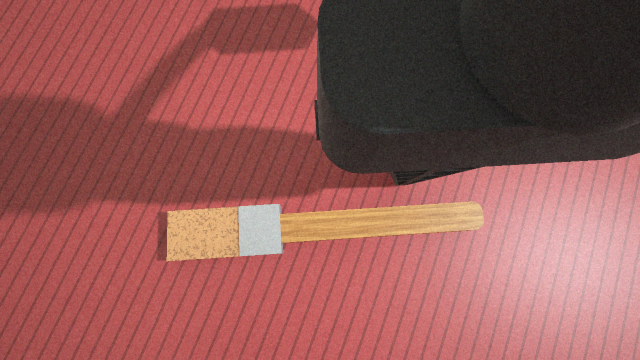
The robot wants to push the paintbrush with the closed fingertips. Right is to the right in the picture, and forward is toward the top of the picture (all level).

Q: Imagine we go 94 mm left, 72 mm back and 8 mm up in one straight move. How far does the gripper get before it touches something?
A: About 27 mm
